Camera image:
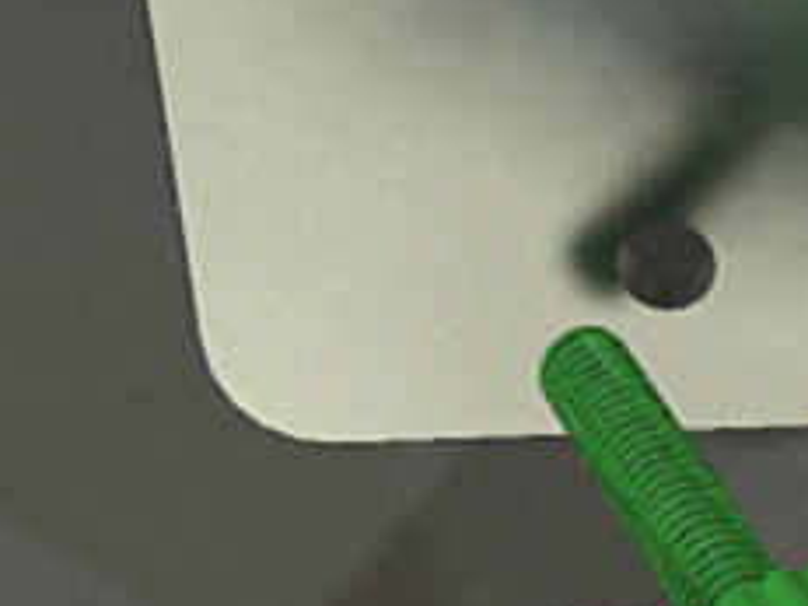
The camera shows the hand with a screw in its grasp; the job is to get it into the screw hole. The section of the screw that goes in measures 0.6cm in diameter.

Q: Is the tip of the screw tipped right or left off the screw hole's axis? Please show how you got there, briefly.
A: Tip at (582, 366)
20 mm back along its center line: (687, 527)
If it were straight, that would be at (553, 536)
The difference has a component of 131.5 px right
At about 18.08 px/mm, that's 131.5 / 18.08 = 7.3 mm
Its rear end leans asin(7.3 / 20) = 21° that way, so its tip points left
So: Left
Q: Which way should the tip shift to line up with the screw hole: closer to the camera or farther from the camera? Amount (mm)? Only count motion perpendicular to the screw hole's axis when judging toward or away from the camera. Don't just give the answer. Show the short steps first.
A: Tip at (582, 366), screw hole at (666, 266)
Gap along the axis ≈ 7.2 mm
Pushed straight in, it lands at (591, 313)
Its miss has a component of 57.6 px farther from the camera
Scale that way ≈ 14.09 px/mm
Offset = 57.6 / 14.09 = 4.1 mm
So: Closer, 4.1 mm
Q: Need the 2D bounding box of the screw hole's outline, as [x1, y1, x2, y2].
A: [616, 220, 716, 310]
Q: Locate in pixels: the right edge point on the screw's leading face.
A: (626, 365)
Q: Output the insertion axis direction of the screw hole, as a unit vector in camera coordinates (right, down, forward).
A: [0.04, -0.42, 0.90]
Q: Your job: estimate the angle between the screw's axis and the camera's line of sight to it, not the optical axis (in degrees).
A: 32°
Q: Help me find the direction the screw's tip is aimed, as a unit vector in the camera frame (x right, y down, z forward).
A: [-0.33, -0.41, 0.85]
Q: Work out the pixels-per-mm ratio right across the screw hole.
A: 15.8
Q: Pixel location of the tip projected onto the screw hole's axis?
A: (660, 317)
